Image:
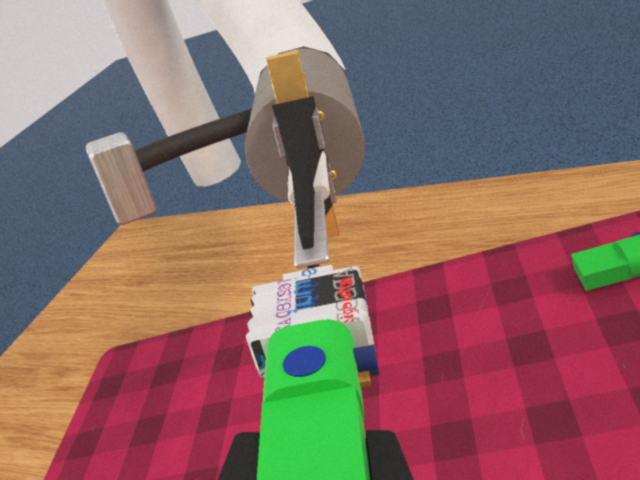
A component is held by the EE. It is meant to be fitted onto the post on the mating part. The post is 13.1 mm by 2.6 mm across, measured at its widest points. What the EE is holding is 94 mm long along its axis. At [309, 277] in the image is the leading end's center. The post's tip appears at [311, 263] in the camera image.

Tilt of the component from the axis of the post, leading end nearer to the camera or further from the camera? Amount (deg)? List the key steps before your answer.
If it were straight, the component would be seen about 32° from end-on
It's seen about 32° from end-on
Its tail end leans 32 - 32 = 0°
Answer: 0°
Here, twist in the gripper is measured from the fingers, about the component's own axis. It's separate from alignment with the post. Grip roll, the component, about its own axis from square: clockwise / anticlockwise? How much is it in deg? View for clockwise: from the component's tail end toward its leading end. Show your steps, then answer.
Across its leading end, its midline runs from [284, 282] to [333, 272]
Square in the fingers, that would run from [284, 277] to [334, 276]
So it's rolled about 12° anticlockwise
Answer: 12° anticlockwise
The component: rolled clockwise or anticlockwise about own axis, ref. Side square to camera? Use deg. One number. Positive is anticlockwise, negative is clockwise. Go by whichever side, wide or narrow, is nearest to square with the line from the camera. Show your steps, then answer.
Across its leading end, its midline runs from [284, 282] to [333, 272]
Square to the camera, that would run from [284, 278] to [334, 276]
So it's rolled about 11° anticlockwise
Answer: 11
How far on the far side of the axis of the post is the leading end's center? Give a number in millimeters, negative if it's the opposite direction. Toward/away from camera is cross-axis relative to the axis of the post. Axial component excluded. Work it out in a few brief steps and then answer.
Leading end at [309, 277], post at [311, 263]
Gap along the axis ≈ 9.5 mm
Pushed straight on, it lands at [308, 263]
Its miss has a component of 0.4 px further from the camera
Scale that way ≈ 2.38 px/mm
Offset = 0.4 / 2.38 = 0.2 mm
Answer: 0.2
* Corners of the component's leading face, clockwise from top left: [282, 274], [331, 264], [335, 280], [287, 290]
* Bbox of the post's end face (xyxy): [295, 258, 327, 267]
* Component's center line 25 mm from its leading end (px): [310, 319]
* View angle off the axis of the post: 30°
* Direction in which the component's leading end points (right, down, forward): [-0.03, -0.47, 0.88]
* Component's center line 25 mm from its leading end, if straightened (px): [310, 319]
